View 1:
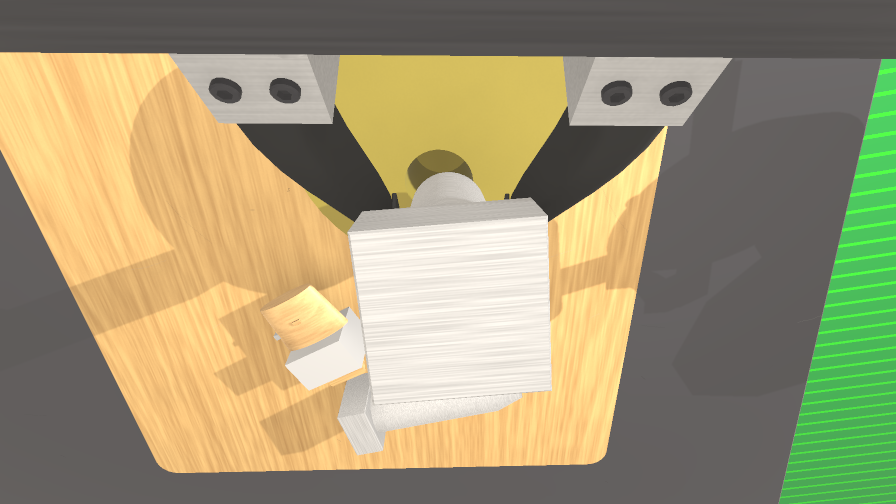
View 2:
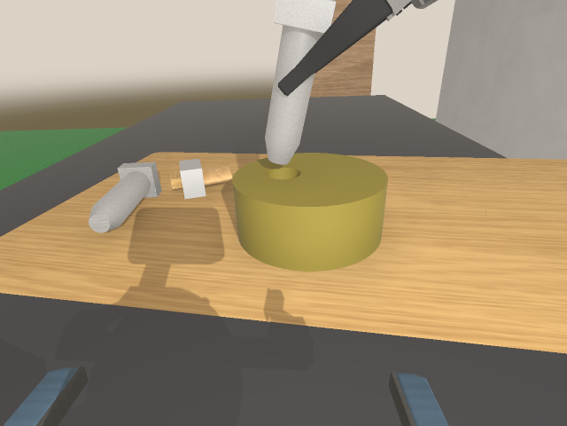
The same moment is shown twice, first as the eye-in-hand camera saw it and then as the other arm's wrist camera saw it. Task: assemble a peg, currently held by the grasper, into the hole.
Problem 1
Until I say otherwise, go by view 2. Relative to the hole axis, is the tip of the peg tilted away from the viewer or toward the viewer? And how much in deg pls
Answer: away, 4°
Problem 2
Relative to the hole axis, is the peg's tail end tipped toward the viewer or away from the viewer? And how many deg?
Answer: toward, 4°
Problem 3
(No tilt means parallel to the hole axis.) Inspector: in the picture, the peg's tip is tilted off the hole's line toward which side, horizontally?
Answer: Left
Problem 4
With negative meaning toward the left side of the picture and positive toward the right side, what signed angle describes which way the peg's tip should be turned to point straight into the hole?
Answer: +12°
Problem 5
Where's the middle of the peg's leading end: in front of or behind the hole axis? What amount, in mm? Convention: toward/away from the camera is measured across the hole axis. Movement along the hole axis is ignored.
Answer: in front, 3.3 mm
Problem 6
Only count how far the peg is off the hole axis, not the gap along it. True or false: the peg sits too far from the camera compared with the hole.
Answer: False
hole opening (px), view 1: (439, 182)
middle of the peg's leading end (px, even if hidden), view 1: (448, 200)
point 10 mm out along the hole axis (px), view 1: (438, 191)
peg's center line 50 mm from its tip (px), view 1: (449, 229)
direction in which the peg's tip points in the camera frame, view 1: [-0.02, -0.29, 0.96]
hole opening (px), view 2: (283, 173)
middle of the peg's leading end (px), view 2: (278, 160)
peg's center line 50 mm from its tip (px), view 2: (289, 101)
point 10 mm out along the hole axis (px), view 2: (283, 162)
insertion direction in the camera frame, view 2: [0.03, 0.90, 0.44]
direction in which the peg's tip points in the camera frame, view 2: [-0.18, 0.85, 0.49]
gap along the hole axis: 13.3 mm
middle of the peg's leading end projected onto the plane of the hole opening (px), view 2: (279, 174)
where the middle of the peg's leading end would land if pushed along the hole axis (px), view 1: (448, 188)
